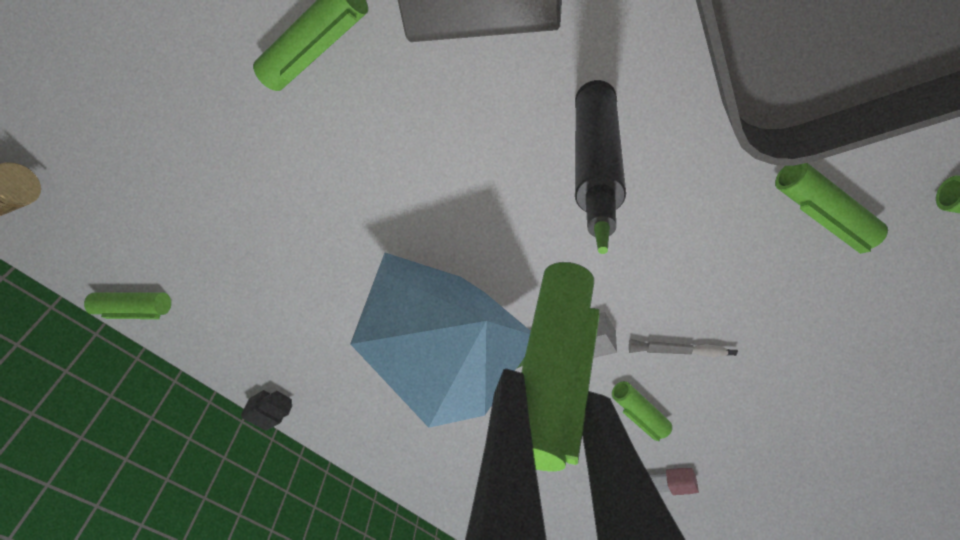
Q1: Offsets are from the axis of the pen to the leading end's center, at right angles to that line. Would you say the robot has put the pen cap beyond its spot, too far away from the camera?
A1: Yes

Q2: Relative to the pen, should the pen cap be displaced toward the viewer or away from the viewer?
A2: Toward the viewer

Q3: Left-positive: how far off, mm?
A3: 8.5 mm

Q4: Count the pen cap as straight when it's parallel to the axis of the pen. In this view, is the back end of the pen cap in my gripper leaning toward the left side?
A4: Yes

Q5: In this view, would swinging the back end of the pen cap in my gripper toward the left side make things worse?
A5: Yes

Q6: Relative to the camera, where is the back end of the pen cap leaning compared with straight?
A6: Away from the camera
